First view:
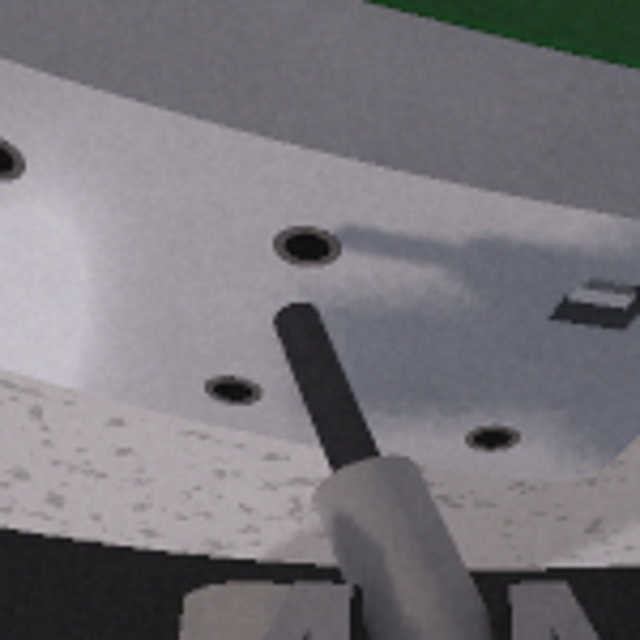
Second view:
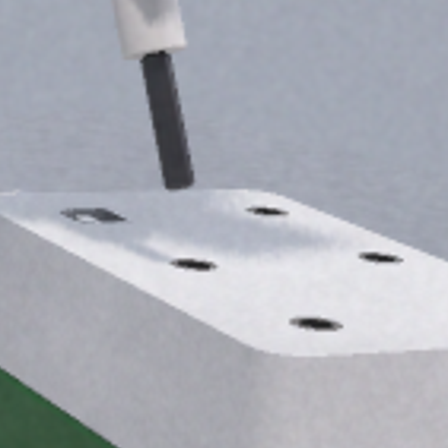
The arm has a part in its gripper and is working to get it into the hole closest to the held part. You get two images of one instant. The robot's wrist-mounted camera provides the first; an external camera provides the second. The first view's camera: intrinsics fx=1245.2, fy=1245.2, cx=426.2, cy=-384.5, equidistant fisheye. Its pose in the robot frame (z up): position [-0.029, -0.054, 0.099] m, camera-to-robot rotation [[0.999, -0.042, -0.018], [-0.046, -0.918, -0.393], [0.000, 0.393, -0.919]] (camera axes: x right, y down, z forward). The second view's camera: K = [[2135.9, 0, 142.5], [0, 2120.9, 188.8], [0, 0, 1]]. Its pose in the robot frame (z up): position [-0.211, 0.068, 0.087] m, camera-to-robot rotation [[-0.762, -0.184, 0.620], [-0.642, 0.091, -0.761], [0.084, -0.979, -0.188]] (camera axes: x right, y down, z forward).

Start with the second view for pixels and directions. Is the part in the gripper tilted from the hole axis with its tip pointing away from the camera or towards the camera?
towards

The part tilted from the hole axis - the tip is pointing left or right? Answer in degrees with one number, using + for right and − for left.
16

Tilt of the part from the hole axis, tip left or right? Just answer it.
right

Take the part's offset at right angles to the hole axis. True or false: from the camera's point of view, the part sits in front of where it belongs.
True

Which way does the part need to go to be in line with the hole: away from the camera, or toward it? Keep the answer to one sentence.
It needs to go away from the camera.

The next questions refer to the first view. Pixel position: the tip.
(293, 311)

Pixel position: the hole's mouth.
(307, 246)

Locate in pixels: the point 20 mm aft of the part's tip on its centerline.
(374, 504)

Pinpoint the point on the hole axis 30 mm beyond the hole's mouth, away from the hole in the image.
(282, 531)

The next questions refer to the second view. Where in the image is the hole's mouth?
(194, 264)

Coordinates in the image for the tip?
(180, 189)

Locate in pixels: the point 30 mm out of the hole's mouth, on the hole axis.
(214, 39)

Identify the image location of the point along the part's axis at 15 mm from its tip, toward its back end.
(158, 75)

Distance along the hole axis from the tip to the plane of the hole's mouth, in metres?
0.0106 m

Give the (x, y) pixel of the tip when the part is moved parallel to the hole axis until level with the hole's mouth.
(173, 268)

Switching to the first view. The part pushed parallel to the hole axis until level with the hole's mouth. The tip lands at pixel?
(302, 219)

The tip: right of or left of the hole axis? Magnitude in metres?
0.0007 m left

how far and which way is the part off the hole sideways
0.7 mm left

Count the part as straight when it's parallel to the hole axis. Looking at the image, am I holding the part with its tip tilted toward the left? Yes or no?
Yes

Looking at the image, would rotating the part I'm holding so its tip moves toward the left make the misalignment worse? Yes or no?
Yes
